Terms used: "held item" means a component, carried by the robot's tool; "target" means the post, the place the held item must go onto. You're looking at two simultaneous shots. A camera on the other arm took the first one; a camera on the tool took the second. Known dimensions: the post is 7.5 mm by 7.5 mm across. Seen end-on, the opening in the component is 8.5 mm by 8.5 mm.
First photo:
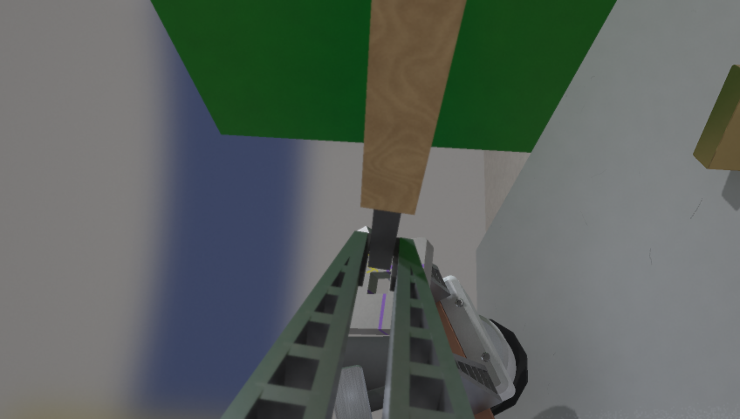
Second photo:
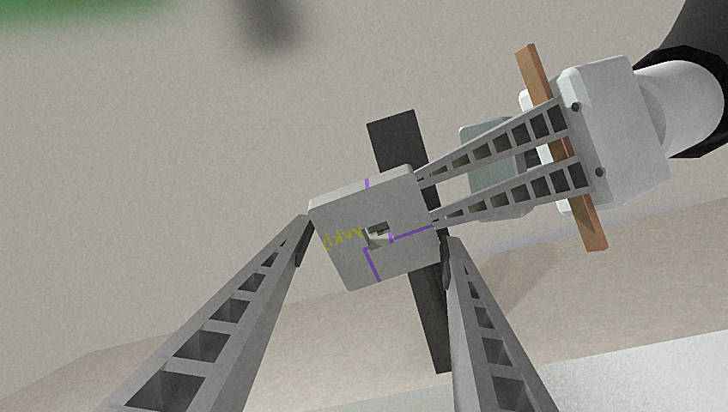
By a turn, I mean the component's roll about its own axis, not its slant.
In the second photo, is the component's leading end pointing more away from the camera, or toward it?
away
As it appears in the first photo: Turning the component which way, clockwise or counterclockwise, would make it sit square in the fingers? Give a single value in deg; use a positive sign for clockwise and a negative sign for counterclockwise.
-28
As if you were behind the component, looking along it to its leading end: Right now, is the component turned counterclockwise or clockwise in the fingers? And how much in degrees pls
counterclockwise, 28°
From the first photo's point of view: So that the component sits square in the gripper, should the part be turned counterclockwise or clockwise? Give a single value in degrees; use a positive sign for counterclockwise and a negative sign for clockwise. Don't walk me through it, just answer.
+28
